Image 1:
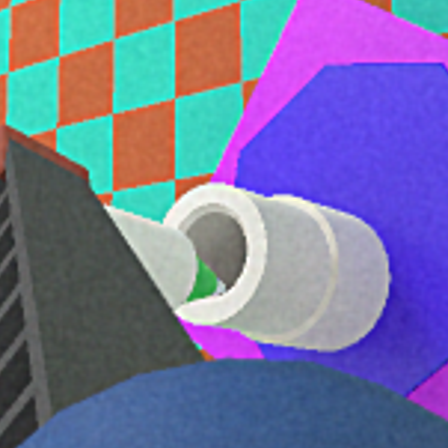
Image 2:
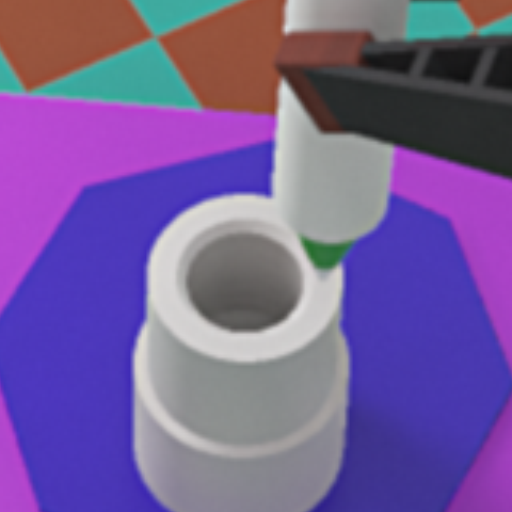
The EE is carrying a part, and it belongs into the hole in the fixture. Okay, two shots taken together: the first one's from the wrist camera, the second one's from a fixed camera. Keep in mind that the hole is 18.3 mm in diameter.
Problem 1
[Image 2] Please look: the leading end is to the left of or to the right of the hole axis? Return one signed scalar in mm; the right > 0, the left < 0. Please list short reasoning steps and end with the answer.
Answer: Leading end at [322, 276], hole at [245, 277]
Gap along the axis ≈ 6.4 mm
Pushed straight in, it lands at [321, 298]
Its miss has a component of 77.0 px to the right
Scale that way ≈ 6.53 px/mm
Offset = 77.0 / 6.53 = 11.8 mm
So: 11.8
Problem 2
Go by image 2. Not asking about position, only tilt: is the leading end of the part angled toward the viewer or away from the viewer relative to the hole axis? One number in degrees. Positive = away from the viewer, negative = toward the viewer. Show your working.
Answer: If it were straight, the part would be seen about 32° from end-on
It's seen about 35° from end-on
Its rear end leans 35 - 32 = 3° away from the viewer, so its leading end points toward the viewer
So: -3
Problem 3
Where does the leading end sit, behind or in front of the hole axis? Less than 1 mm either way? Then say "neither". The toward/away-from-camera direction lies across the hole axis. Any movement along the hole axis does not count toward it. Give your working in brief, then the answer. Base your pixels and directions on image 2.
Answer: Image 2: leading end at [322, 276], hole at [245, 277]
Image 1: leading end at [221, 288], hole at [208, 253]
Let g be the gap along the axis, d the offset away from image 2's camera, and s the offset to the right in image 2
s ≈ 11.8 mm
In image 2 it looks 0.6 mm out along the axis: 0.53 g + 0.85 d - 0.01 s = 0.6
In image 1 it looks -4.3 mm out along the axis: 0.62 g - 0.21 d - 0.76 s = -4.3
Solving: g = 6.5 mm, d = -3.2 mm
So: in front
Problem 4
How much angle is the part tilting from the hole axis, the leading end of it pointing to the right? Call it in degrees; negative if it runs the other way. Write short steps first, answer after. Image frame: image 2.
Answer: Leading end at [322, 276]
50 mm back along its center line: [341, 74]
If it were straight, that would be at [334, 88]
The difference has a component of 5.9 px to the right
At about 6.99 px/mm, that's 5.9 / 6.99 = 0.8 mm
Its rear end leans asin(0.8 / 50) = 1° that way, so its leading end points to the left
So: -1
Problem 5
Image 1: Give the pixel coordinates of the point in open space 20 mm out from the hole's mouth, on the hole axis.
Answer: [147, 239]
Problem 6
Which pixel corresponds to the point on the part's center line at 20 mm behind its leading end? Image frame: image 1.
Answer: [161, 272]
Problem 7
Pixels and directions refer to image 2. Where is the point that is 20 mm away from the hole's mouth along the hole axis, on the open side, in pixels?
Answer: [248, 205]
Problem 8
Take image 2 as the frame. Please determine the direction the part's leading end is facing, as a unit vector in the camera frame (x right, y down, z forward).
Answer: [-0.05, 0.66, 0.75]
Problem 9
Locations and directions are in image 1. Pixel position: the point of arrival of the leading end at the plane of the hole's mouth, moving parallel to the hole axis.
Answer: [240, 292]
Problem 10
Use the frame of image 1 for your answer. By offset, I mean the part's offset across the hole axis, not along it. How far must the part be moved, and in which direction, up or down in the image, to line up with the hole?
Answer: 6.4 mm up
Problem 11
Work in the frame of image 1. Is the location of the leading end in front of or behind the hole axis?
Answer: in front
